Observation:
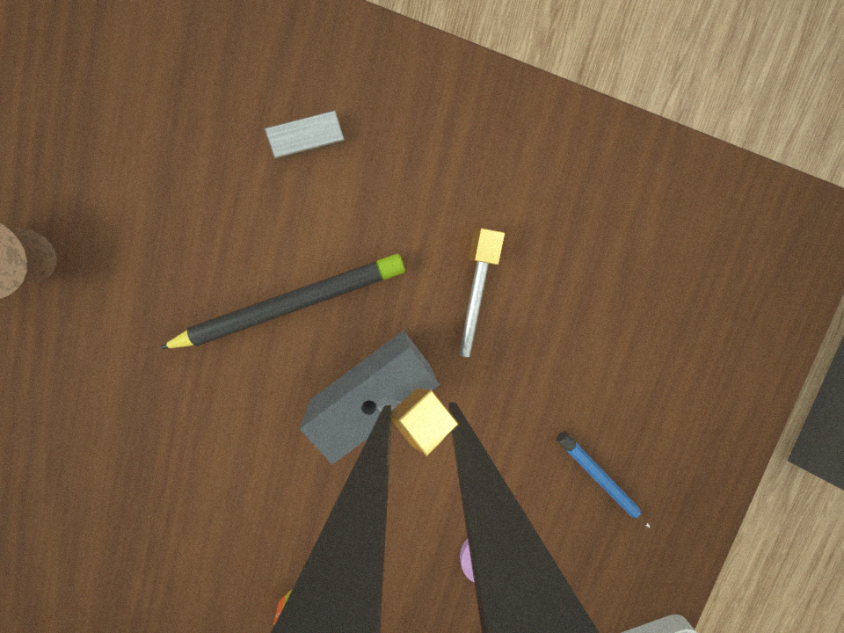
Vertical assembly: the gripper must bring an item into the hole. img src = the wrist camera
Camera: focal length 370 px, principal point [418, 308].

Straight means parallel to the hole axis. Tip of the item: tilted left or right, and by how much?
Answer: Left by 9.1°

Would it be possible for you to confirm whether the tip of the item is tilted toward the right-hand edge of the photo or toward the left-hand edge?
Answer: It is tilted toward the left-hand edge.

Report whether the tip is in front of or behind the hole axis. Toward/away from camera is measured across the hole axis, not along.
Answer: In front

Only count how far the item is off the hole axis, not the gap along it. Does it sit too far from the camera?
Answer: No.

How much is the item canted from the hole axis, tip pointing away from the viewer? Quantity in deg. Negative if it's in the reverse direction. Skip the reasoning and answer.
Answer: +20.0

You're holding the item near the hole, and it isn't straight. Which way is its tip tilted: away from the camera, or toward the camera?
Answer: away
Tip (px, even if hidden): [384, 404]
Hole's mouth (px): [369, 407]
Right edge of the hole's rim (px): [376, 407]
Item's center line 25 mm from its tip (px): [394, 408]
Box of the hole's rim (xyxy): [361, 400, 376, 415]
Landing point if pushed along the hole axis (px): [383, 398]
